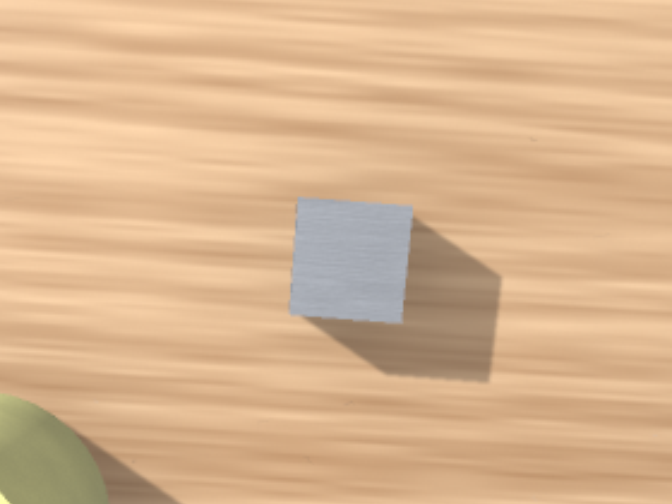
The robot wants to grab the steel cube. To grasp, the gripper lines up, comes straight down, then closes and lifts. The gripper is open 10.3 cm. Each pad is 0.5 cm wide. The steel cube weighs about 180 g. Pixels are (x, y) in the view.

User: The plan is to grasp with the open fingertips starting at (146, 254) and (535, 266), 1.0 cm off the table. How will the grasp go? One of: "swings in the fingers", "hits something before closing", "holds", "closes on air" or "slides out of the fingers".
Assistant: holds
